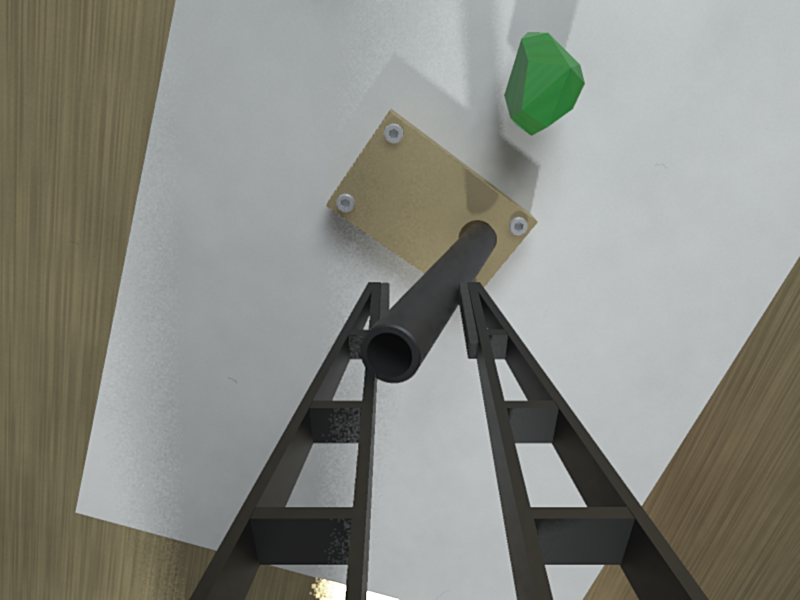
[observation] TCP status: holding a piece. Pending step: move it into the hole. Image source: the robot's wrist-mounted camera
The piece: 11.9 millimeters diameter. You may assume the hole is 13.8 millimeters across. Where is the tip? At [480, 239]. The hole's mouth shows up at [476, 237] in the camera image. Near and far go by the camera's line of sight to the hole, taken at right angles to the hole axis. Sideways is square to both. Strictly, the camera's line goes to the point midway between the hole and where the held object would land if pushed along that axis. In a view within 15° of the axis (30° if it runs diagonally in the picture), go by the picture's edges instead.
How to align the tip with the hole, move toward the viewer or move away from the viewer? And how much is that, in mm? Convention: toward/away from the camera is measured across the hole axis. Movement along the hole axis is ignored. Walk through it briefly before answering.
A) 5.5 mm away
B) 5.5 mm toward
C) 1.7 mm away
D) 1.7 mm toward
Tip at [480, 239], hole at [476, 237]
Gap along the axis ≈ 9.7 mm
Pushed straight in, it lands at [477, 232]
Its miss has a component of 4.4 px toward the viewer
Scale that way ≈ 2.52 px/mm
Offset = 4.4 / 2.52 = 1.7 mm
Answer: C

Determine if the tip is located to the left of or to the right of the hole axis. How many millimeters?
1.2 mm right

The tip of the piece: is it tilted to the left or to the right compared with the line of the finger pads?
Right

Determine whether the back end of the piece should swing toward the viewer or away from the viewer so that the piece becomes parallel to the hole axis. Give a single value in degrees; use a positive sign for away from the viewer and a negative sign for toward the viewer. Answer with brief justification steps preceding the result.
Tip at [480, 239]
50 mm back along its center line: [455, 271]
If it were straight, that would be at [502, 286]
The difference has a component of 29.9 px toward the viewer
At about 3.27 px/mm, that's 29.9 / 3.27 = 9.1 mm
Its back end leans asin(9.1 / 50) = 10° that way, so its tip points away from the viewer
Answer: 10

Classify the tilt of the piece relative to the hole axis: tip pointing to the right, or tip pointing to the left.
Right

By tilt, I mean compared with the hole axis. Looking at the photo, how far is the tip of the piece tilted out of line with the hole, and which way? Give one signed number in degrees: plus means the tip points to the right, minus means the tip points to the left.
12°

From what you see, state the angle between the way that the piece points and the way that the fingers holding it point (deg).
21

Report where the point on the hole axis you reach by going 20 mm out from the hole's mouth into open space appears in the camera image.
[483, 253]

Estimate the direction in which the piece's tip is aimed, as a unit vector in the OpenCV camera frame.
[0.27, -0.28, 0.92]

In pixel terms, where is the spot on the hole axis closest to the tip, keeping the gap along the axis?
[479, 244]

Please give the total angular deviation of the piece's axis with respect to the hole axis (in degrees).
16

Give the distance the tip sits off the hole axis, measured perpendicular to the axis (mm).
2.1
